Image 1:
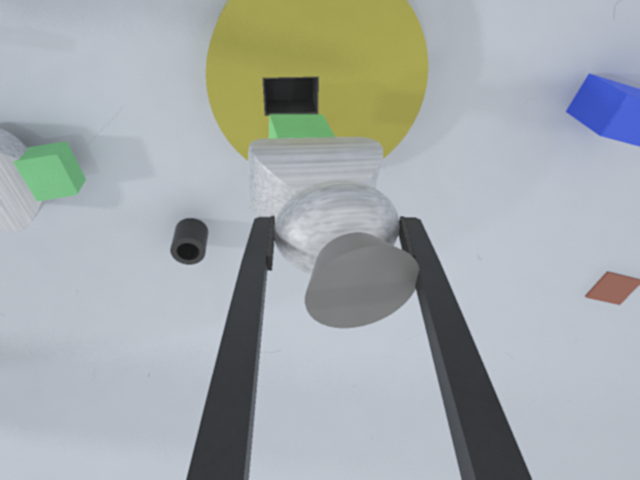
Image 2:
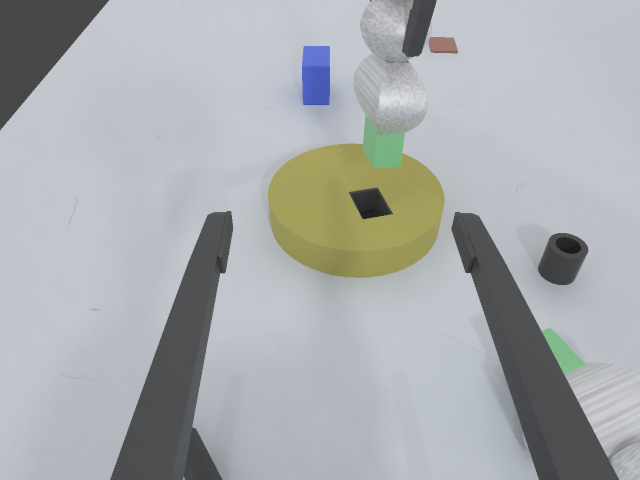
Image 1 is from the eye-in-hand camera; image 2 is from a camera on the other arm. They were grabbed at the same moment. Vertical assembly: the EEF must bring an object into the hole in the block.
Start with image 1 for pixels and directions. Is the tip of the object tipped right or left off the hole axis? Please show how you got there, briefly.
Tip at (294, 129)
50 mm back along its center line: (327, 205)
If it were straight, that would be at (305, 197)
The difference has a component of 20.1 px right
At about 3.27 px/mm, that's 20.1 / 3.27 = 6.1 mm
Its tail end leans asin(6.1 / 50) = 7° that way, so its tip points left
Answer: Left

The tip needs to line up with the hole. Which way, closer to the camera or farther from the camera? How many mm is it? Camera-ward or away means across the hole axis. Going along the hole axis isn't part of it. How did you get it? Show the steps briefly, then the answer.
Image 1: tip at (294, 129), hole at (291, 96)
Image 2: tip at (380, 159), hole at (370, 202)
Let g be the gap along the axis, d the offset away from image 1's camera, and s the offset to the right in image 1
s ≈ -0.7 mm
In image 1 it looks 12.4 mm out along the axis: 0.34 g + 0.94 d = 12.4
In image 2 it looks 21.8 mm out along the axis: 0.79 g + 0.31 d + 0.54 s = 21.8
Solving: g = 26.7 mm, d = 3.5 mm
Answer: Closer, 3.5 mm

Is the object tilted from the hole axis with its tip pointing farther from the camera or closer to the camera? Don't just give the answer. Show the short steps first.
Tip at (294, 129)
50 mm back along its center line: (327, 205)
If it were straight, that would be at (305, 197)
The difference has a component of 12.9 px farther from the camera
At about 2.76 px/mm, that's 12.9 / 2.76 = 4.7 mm
Its tail end leans asin(4.7 / 50) = 5° that way, so its tip points closer to the camera
Answer: Closer

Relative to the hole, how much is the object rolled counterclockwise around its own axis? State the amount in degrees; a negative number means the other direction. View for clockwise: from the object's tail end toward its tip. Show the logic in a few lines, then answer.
Across its tip, its midline runs from (269, 130) to (319, 129)
Matched to the hole, that would run from (269, 132) to (319, 127)
So it's rolled about 5° clockwise
Answer: -5

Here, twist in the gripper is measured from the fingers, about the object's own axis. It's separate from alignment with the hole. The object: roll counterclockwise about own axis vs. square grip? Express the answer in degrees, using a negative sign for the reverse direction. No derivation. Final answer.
-5

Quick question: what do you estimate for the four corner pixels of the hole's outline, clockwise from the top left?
(264, 79), (317, 78), (316, 112), (266, 114)

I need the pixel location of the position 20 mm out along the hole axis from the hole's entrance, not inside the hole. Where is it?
(294, 114)

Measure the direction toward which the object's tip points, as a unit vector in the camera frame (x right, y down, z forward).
[-0.24, -0.65, 0.73]

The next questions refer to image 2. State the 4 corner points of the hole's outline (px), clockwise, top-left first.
(350, 192), (376, 188), (391, 213), (363, 218)

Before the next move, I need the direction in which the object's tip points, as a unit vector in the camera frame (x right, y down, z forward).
[-0.04, 0.83, 0.55]

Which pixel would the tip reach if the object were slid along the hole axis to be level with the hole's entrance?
(376, 201)

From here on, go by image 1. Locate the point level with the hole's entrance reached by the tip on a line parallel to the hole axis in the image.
(290, 104)
